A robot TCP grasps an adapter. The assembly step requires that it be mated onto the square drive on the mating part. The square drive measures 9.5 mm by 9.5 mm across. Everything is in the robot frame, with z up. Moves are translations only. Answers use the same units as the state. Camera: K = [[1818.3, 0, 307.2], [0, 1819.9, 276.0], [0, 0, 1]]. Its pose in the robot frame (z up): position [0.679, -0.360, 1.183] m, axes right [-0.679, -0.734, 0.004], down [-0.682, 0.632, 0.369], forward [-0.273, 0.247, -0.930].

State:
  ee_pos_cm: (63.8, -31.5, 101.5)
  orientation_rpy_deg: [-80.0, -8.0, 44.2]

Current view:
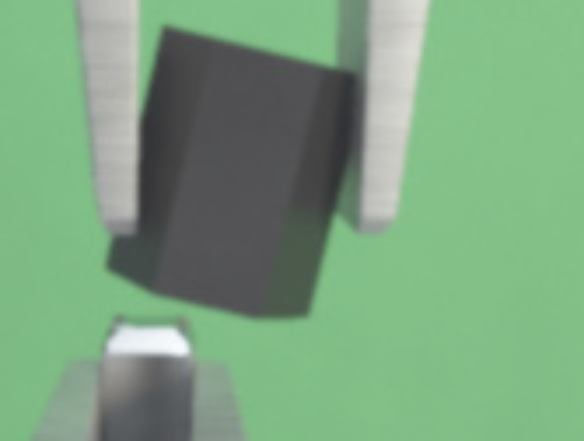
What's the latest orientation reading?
[-80.0, -8.0, 44.2]
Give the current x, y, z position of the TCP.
(63.8, -31.5, 101.5)
